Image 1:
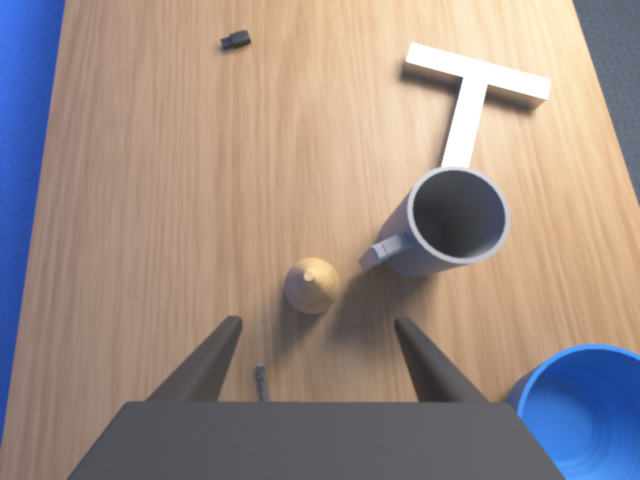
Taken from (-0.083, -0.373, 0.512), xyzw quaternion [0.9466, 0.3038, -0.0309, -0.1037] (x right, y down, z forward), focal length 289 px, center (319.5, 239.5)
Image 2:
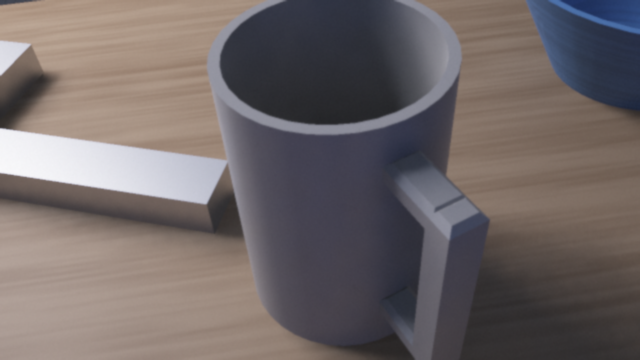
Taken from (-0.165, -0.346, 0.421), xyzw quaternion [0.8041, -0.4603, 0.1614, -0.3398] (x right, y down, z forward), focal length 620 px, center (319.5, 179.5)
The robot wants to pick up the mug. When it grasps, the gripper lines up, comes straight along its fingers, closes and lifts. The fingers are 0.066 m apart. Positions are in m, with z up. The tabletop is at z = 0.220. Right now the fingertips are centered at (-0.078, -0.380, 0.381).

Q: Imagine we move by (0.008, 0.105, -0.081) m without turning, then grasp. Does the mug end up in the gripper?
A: Yes.
